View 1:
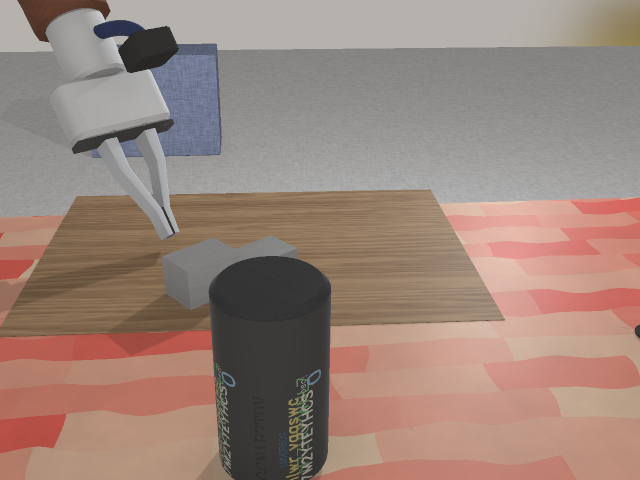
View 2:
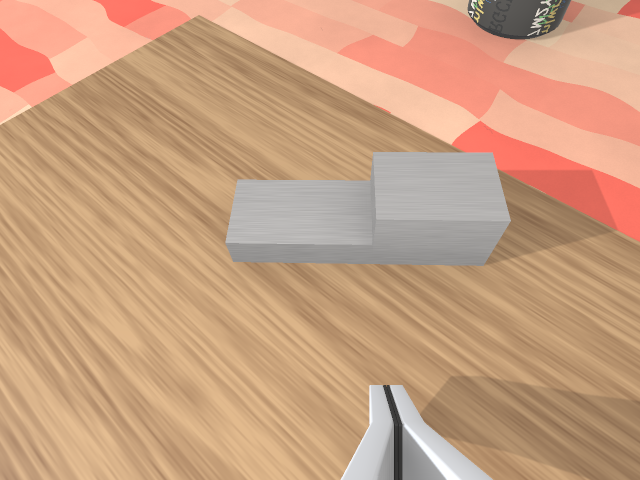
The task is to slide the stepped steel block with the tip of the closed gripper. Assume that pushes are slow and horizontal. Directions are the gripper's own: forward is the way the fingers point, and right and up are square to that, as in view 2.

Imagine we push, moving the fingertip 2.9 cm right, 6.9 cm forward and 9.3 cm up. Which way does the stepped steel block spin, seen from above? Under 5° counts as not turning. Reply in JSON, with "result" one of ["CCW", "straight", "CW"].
{"result": "CCW"}

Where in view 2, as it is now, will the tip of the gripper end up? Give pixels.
(424, 165)

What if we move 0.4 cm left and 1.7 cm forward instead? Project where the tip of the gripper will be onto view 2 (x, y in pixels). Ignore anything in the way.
(370, 388)

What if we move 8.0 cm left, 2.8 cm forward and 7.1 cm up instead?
(183, 212)

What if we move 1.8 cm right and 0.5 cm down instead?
(436, 423)

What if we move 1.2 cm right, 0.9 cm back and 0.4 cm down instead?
(426, 436)

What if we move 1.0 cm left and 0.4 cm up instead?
(356, 398)
